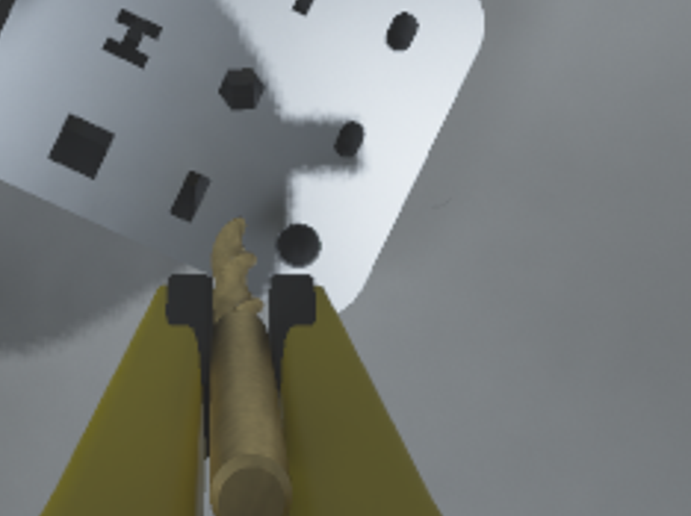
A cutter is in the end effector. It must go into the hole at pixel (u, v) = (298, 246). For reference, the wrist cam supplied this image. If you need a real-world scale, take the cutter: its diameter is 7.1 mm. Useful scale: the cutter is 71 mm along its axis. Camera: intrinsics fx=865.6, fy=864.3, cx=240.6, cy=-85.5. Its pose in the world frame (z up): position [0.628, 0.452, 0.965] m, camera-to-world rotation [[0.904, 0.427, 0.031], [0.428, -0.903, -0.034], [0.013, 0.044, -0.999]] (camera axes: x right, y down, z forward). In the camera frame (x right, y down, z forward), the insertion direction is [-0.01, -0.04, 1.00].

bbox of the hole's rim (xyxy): [277, 225, 319, 266]
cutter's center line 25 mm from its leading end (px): (236, 292)
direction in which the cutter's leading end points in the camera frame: [-0.03, 0.06, 1.00]
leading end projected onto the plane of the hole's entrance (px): (232, 218)
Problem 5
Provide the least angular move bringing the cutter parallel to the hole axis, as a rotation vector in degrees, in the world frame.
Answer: [6, 1, 0]
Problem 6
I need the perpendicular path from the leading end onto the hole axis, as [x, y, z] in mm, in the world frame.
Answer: [12.7, 0.4, 0.0]
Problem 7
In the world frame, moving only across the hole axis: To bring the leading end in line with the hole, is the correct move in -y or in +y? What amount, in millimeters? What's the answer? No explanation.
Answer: 0 mm
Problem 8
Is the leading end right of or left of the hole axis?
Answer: left
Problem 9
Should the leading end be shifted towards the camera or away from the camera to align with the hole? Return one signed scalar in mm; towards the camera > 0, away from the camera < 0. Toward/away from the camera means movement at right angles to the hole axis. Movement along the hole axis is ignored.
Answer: -6
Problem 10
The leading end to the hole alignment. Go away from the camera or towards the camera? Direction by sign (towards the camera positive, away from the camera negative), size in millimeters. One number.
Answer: -6
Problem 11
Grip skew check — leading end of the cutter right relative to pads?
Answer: no
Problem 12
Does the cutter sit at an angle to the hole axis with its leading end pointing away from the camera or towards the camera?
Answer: away
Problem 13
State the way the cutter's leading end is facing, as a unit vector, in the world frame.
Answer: [0.03, -0.10, -0.99]
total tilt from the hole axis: 6 degrees
